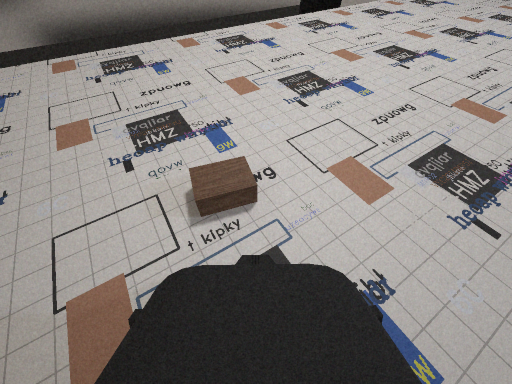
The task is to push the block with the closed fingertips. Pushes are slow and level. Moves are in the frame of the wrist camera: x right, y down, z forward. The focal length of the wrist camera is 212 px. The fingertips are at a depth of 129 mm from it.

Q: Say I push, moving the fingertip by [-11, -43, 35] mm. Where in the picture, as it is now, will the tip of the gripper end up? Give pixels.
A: [241, 188]

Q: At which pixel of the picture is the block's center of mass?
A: [223, 185]

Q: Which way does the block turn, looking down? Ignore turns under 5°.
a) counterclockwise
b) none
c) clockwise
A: a

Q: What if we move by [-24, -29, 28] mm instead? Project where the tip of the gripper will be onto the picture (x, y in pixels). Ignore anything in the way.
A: [223, 207]
